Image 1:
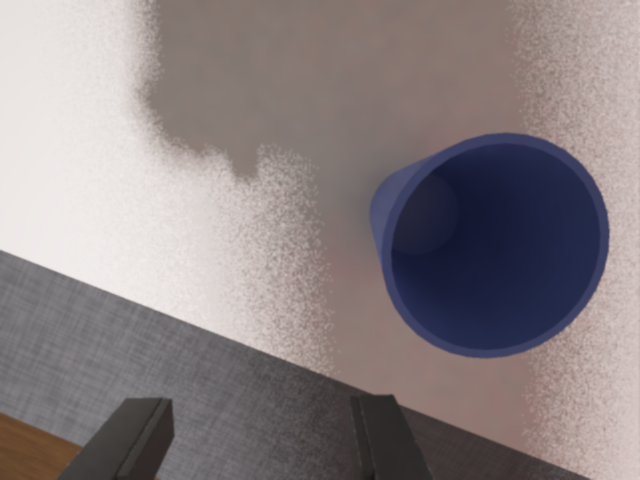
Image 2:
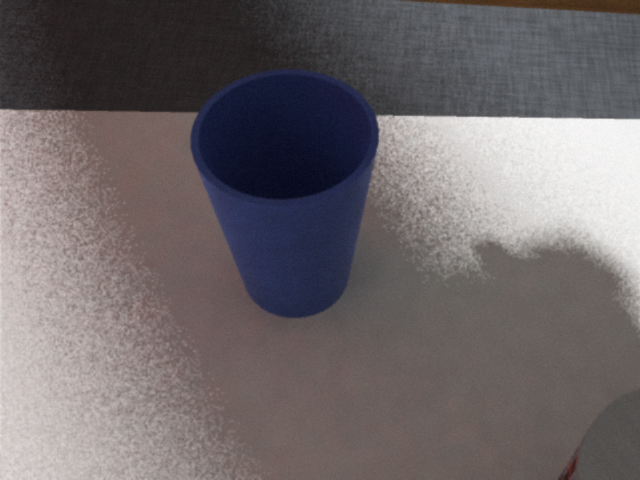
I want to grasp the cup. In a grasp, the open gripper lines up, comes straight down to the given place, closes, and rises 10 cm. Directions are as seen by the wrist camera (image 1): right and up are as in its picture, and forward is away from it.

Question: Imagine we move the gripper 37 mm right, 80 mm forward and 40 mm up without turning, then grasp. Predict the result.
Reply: It's held firmly, and lifts cleanly.

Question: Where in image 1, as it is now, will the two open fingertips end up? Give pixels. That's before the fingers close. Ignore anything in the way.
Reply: (332, 237) and (422, 237)

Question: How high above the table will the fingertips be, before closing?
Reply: 82 mm

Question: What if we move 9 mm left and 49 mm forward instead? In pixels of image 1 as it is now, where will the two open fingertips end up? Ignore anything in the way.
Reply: (199, 353) and (310, 352)
